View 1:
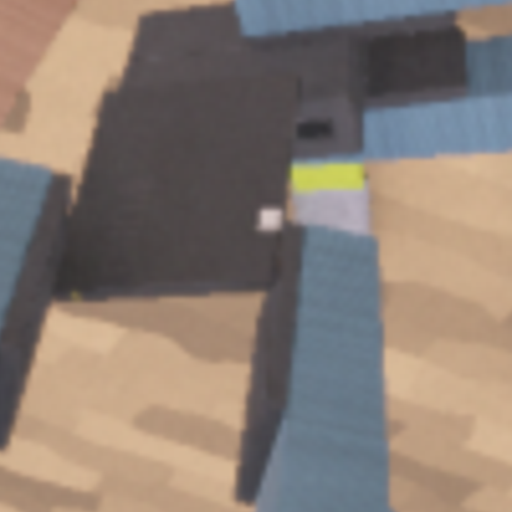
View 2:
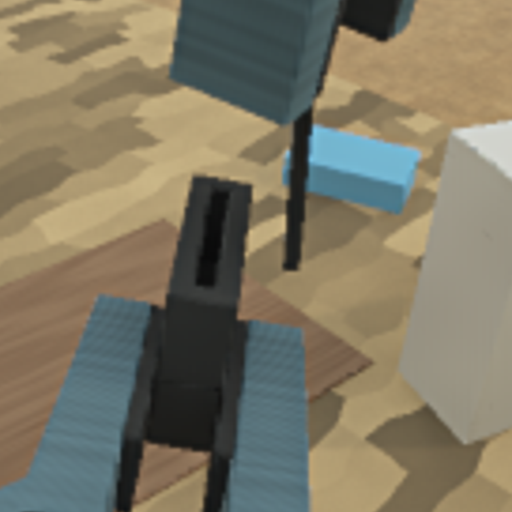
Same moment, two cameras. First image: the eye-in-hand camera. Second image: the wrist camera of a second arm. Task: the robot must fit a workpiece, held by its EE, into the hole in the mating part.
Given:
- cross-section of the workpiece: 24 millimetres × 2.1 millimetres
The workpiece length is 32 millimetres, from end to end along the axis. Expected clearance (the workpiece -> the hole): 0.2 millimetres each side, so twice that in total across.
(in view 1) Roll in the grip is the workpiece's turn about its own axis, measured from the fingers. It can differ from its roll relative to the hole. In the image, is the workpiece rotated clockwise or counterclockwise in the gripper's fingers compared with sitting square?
counterclockwise
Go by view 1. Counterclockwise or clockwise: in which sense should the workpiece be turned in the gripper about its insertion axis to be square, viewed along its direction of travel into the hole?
Clockwise
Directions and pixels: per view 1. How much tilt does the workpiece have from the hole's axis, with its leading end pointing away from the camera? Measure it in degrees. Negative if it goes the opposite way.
-7
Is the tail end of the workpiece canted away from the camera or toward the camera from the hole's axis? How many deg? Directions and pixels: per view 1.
away, 7 degrees
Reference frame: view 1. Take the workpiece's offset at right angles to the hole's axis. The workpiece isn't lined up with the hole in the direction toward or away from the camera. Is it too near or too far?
Too near
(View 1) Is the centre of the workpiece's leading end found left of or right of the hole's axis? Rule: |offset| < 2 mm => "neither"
left
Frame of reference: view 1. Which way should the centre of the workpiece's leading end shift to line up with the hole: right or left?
right
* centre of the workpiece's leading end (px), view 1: (202, 86)
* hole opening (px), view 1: (234, 140)
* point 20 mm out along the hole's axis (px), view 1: (215, 247)
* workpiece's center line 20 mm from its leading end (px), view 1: (177, 208)
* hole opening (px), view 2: (214, 233)
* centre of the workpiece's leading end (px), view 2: (293, 224)
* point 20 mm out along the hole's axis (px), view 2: (235, 101)
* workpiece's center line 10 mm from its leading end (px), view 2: (298, 158)
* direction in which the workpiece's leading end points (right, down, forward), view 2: [-0.02, 0.84, 0.55]
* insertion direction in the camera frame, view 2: [-0.12, 0.80, 0.59]
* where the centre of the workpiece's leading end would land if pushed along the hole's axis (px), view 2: (289, 241)
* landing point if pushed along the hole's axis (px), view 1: (205, 73)
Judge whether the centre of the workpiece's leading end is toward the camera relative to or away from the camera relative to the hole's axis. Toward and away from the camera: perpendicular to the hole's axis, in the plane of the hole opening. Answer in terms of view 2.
away
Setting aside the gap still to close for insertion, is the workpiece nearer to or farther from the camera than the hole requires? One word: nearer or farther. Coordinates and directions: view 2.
farther
